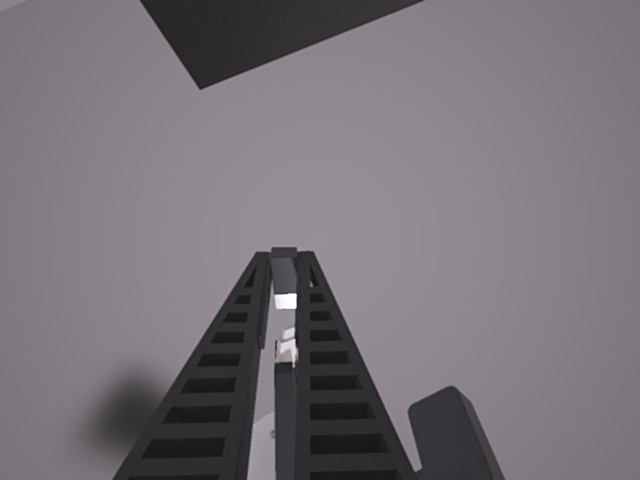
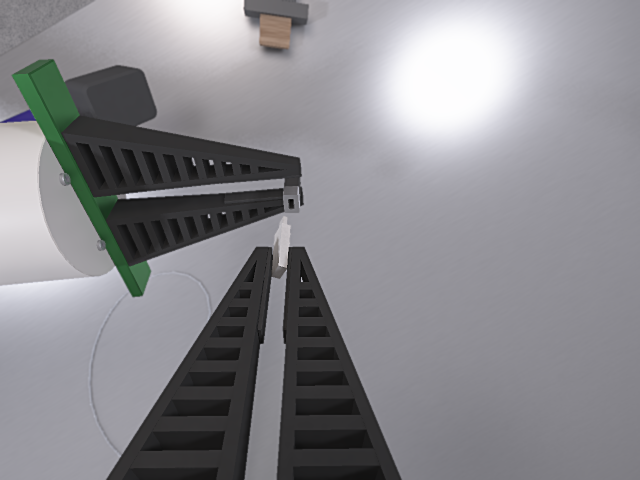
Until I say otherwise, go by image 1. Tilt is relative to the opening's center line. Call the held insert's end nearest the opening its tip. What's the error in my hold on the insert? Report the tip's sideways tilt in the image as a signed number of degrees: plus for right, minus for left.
8°
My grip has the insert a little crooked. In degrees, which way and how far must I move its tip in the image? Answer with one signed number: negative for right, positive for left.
8°
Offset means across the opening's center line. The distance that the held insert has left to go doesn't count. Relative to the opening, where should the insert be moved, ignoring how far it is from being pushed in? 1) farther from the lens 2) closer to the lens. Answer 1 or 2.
1
